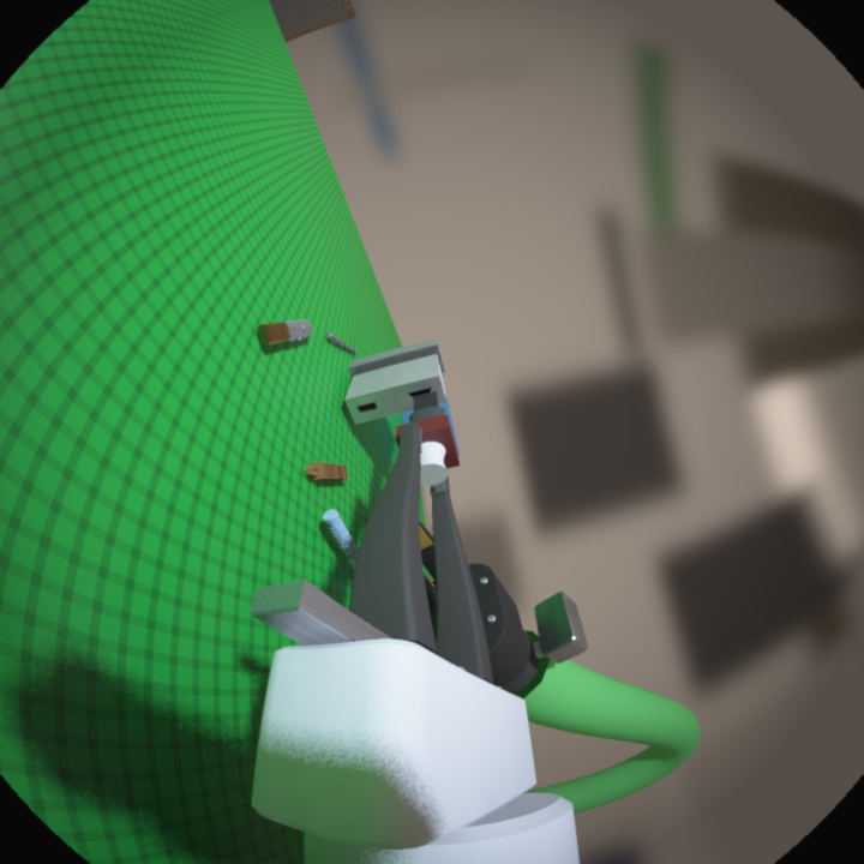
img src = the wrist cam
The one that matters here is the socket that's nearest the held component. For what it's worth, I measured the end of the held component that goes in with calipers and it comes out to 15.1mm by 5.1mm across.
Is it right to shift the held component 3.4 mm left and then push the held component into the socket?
Yes. It's already straight, so go ahead.
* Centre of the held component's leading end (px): (426, 396)
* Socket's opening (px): (420, 394)
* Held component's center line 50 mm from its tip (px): (428, 445)
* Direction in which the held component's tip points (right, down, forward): [-0.04, -0.58, 0.81]
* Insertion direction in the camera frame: [-0.03, -0.58, 0.81]
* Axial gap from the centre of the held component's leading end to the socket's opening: 3.9 mm
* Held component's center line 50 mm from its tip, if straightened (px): (428, 445)
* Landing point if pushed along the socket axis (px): (426, 393)
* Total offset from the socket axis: 3.4 mm
